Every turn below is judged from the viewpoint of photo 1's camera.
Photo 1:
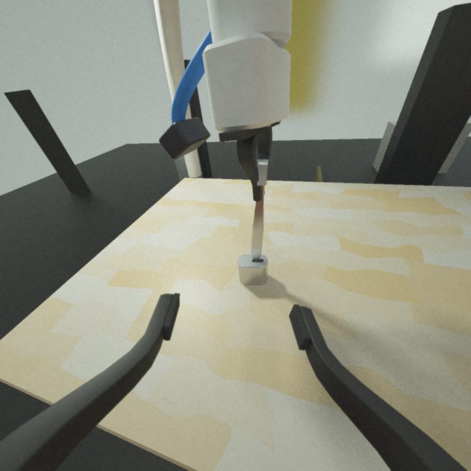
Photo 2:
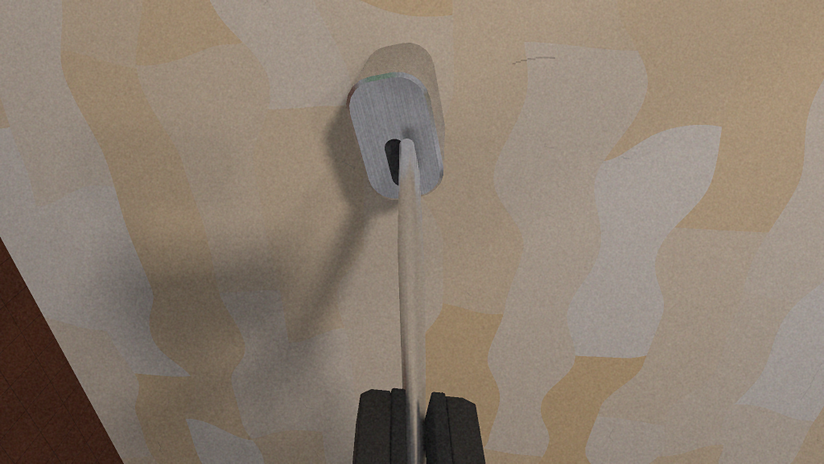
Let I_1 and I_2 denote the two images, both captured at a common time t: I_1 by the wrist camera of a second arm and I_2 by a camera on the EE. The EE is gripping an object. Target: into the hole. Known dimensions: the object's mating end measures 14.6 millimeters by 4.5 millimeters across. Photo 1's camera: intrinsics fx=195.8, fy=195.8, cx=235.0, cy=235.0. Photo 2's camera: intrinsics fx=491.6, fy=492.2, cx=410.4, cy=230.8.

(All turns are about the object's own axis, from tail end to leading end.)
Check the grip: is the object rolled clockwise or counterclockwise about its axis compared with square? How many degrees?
19° counterclockwise
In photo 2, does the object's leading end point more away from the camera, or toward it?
Away
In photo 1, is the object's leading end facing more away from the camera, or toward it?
Away
